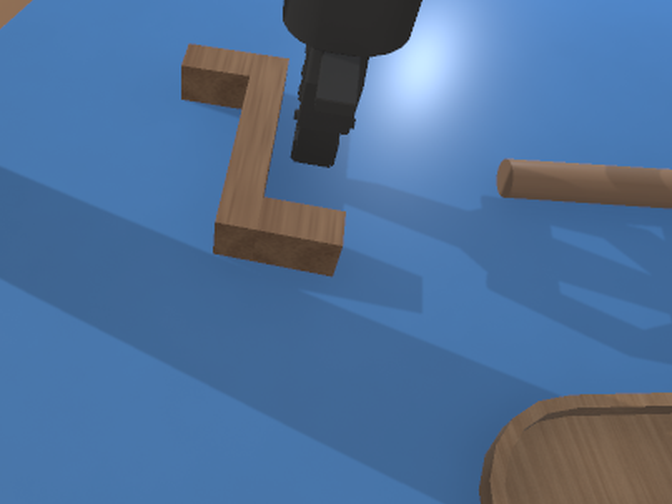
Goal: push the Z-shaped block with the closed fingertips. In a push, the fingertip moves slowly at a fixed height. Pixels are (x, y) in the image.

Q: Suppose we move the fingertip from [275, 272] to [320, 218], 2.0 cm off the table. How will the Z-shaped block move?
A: It slides, and turns counterclockwise by about 10° (seen from above).
